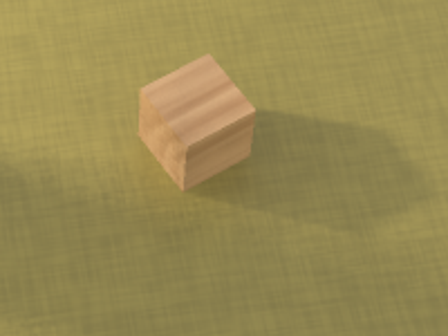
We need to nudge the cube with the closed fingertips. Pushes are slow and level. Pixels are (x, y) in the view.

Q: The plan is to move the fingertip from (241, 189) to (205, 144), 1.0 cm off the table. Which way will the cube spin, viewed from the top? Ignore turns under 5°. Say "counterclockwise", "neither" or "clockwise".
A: neither
